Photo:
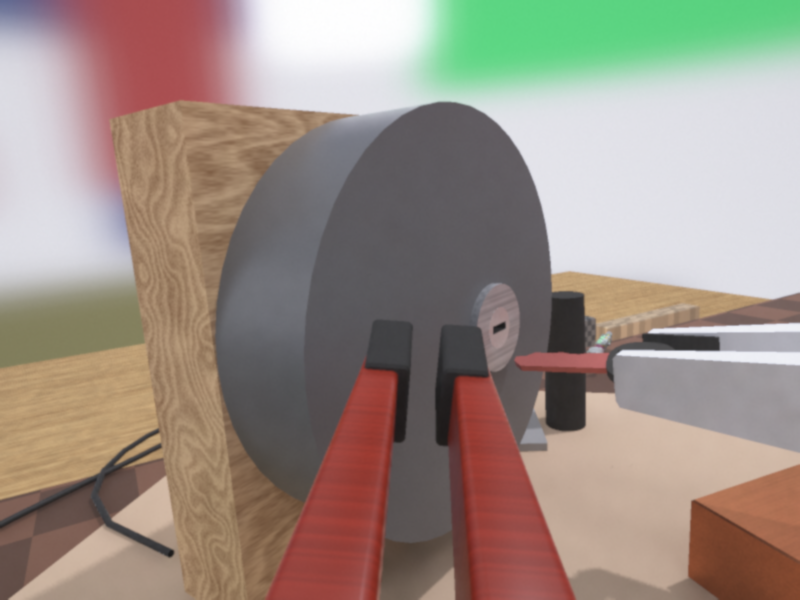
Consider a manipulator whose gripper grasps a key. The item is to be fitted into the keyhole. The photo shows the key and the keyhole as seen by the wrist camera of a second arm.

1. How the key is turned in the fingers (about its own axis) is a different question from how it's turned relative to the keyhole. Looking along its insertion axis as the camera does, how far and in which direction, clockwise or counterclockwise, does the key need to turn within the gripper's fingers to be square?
It needs to turn 18° clockwise in the fingers.
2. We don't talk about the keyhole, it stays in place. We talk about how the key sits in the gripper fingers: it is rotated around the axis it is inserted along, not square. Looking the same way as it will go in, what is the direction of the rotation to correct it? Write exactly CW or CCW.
CW
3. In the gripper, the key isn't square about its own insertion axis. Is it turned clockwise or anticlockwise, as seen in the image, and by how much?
anticlockwise, 18°
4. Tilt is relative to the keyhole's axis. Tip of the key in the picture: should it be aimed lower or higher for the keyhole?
higher
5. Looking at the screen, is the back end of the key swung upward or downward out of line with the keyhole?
upward
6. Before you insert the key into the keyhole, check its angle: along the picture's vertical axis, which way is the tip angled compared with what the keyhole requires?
Down
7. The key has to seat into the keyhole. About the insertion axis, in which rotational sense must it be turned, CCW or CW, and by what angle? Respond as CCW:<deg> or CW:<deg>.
CW:18
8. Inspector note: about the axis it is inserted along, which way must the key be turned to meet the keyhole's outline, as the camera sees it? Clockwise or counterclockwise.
clockwise
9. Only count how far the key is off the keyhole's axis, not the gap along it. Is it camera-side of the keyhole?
No.
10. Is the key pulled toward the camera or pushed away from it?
pushed
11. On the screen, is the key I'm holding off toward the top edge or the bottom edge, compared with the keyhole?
bottom
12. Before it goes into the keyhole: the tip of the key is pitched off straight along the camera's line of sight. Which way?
Toward the lens
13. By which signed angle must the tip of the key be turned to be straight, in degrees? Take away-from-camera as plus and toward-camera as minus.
+5°
